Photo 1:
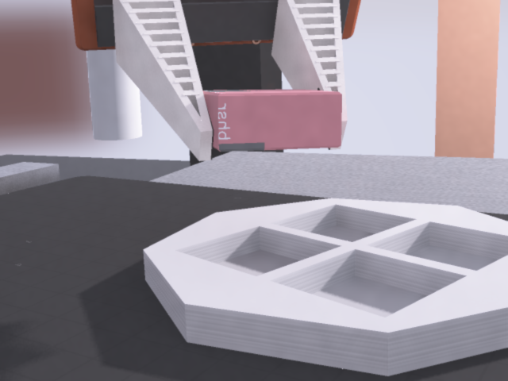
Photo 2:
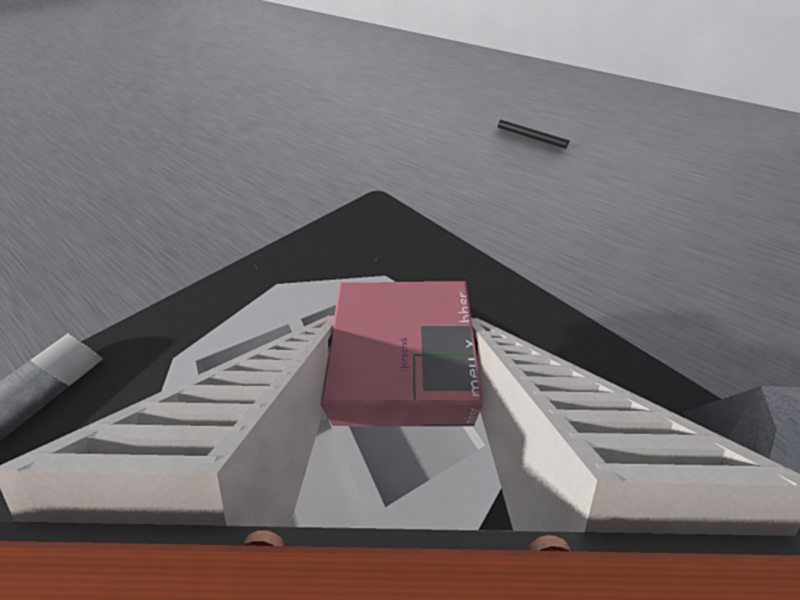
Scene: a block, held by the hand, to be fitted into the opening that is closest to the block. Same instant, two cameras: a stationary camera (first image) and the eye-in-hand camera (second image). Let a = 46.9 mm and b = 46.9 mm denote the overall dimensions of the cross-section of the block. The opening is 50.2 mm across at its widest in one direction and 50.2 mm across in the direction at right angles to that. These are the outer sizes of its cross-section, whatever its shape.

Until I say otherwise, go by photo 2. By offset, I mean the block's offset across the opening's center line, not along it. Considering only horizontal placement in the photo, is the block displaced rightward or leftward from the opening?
It's displaced leftward.

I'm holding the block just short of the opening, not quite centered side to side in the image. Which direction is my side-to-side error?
Leftward.

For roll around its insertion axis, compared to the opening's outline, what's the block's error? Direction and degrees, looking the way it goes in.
Clockwise 29°

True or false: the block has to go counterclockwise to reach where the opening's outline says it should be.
True.

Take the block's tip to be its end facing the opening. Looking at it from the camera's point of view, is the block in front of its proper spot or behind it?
behind

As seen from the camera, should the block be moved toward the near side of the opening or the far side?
near

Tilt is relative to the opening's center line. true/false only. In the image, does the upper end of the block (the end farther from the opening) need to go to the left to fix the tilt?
false

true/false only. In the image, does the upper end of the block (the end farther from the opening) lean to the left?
true
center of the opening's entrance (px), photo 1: [258, 248]
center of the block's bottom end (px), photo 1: [264, 143]
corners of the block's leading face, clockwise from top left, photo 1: [200, 139], [300, 136], [338, 147], [220, 151]
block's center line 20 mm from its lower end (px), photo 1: [264, 93]
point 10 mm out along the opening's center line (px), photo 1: [257, 225]
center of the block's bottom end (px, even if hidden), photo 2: [403, 363]
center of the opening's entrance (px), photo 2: [408, 423]
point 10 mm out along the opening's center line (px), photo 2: [409, 415]
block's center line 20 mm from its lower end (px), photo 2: [401, 335]
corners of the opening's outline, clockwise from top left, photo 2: [338, 402], [426, 358], [485, 445], [385, 507]
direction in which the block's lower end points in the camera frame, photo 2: [0.03, 0.62, 0.78]
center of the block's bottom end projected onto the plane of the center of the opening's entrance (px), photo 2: [402, 410]
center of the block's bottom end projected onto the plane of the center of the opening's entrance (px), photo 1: [268, 251]

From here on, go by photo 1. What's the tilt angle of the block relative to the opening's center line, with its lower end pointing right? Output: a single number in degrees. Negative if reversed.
-2

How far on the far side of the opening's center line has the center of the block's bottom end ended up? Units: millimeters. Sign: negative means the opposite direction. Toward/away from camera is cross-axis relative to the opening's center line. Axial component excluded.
-4.9

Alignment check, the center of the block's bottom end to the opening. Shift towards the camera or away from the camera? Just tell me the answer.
away
